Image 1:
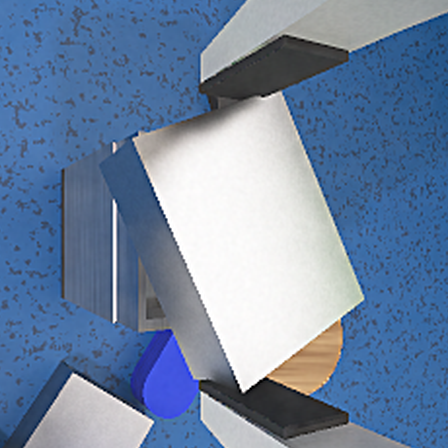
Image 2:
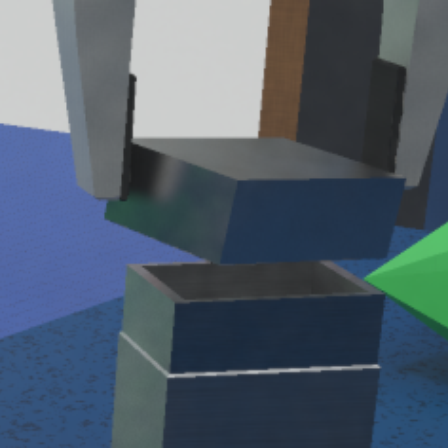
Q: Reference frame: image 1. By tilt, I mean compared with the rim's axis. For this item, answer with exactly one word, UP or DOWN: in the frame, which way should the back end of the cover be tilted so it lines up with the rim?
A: DOWN

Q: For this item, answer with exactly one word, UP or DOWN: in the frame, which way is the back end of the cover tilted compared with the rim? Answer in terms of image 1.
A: UP

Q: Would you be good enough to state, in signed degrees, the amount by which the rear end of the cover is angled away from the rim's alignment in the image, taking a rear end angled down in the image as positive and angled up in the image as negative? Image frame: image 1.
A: -7°

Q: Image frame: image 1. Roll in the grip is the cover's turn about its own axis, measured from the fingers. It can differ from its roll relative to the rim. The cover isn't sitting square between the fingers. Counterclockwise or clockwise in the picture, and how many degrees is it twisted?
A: Counterclockwise, 23°

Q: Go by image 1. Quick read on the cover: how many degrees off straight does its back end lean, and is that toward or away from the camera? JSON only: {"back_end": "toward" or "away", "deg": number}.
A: {"back_end": "away", "deg": 2}

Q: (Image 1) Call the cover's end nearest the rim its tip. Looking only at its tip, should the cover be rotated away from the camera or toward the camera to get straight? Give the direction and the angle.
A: Away from the camera, 2°

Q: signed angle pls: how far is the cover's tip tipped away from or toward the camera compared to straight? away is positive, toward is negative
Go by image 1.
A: -2°

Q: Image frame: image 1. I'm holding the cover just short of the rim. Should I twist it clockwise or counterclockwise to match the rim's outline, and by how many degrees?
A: Clockwise, 23 degrees.

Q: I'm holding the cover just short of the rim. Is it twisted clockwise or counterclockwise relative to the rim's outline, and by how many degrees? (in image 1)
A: Counterclockwise, 23 degrees.

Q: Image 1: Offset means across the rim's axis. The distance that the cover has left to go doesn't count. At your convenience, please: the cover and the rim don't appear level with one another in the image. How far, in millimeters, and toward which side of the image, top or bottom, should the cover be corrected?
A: Toward the top, 1.8 mm

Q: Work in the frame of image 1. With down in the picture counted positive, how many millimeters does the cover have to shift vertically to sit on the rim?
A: -1.8 mm

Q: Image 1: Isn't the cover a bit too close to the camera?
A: Yes
